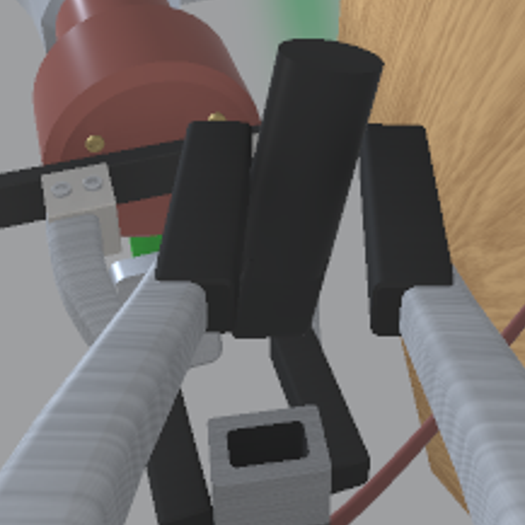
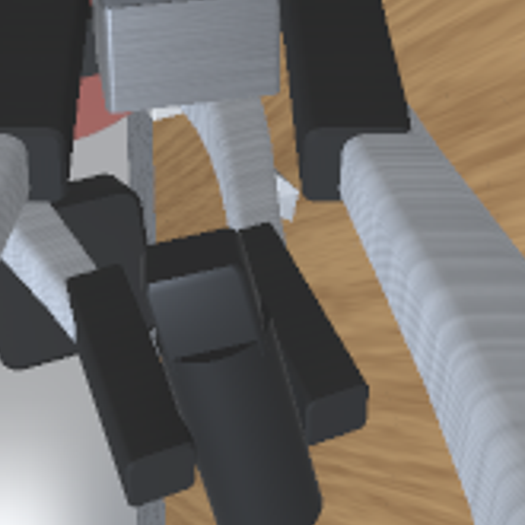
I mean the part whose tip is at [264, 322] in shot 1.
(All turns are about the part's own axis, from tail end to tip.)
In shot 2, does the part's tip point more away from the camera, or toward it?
toward
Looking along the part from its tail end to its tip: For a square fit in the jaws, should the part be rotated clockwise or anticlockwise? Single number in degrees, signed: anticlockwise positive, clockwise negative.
-17.8
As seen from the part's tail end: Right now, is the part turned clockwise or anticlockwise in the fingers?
anticlockwise
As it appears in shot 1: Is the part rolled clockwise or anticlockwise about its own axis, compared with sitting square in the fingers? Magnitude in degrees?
anticlockwise, 17.8°
